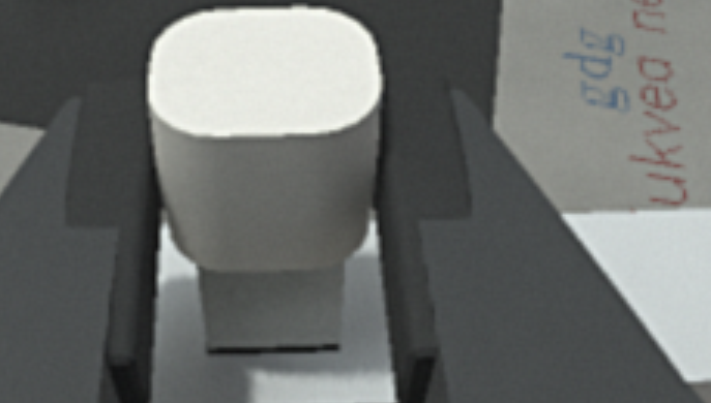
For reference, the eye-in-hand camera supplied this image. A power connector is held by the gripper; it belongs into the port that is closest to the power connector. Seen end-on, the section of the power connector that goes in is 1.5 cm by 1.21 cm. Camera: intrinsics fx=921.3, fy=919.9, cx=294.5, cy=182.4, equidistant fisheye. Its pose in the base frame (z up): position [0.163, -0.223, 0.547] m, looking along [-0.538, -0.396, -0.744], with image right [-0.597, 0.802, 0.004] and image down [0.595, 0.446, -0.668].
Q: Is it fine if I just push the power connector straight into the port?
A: Yes. It's lined up and straight, so push it straight in.
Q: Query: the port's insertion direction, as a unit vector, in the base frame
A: [0.00, 0.00, -1.00]
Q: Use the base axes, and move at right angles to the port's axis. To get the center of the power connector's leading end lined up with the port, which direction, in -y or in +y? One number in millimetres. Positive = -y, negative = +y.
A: 0.1
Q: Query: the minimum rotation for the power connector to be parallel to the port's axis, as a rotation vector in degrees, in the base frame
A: [0, 0, 0]
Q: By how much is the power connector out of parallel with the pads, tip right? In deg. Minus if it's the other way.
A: 1
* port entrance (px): (272, 309)
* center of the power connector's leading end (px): (272, 303)
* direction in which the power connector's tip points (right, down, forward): [0.00, 0.67, 0.74]
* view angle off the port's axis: 34°
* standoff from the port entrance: 1.2 mm
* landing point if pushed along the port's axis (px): (272, 309)
